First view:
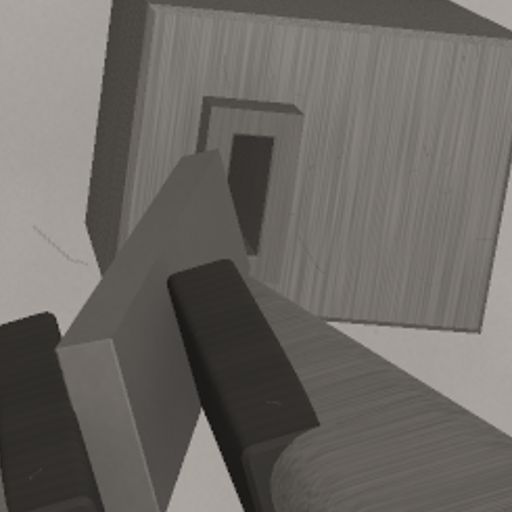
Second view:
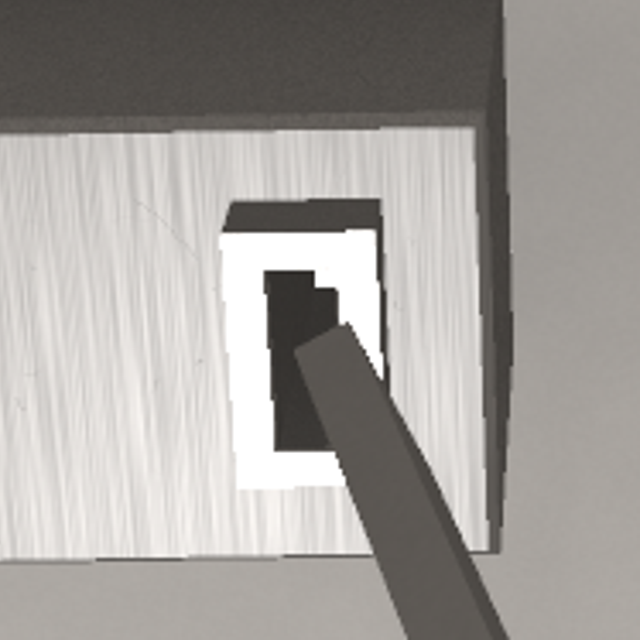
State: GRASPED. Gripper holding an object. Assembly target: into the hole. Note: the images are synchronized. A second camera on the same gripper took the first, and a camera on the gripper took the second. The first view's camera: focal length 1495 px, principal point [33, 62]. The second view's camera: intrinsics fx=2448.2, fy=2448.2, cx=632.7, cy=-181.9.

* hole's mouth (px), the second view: [305, 361]
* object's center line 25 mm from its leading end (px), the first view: [190, 265]
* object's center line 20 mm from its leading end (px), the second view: [419, 540]
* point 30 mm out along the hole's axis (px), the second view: [260, 562]
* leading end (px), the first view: [216, 211]

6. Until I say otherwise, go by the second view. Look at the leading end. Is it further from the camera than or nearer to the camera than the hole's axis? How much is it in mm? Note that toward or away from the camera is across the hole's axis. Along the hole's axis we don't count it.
1.4 mm nearer
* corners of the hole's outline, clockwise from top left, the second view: [266, 272], [333, 271], [342, 449], [277, 450]
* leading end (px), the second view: [362, 409]
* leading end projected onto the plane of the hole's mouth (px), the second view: [371, 359]

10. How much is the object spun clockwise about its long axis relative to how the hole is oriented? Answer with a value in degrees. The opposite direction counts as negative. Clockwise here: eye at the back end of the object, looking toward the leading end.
-22
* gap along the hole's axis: 8.3 mm
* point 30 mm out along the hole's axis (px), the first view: [295, 269]
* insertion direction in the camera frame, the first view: [-0.06, -0.21, 0.98]
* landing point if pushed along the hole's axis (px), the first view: [205, 193]
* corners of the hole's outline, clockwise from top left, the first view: [234, 134], [274, 138], [257, 257], [217, 253]
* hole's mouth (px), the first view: [246, 196]

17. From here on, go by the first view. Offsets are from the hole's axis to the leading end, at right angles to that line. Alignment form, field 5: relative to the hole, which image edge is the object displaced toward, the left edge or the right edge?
Left edge

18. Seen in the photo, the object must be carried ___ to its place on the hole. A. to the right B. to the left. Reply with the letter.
A
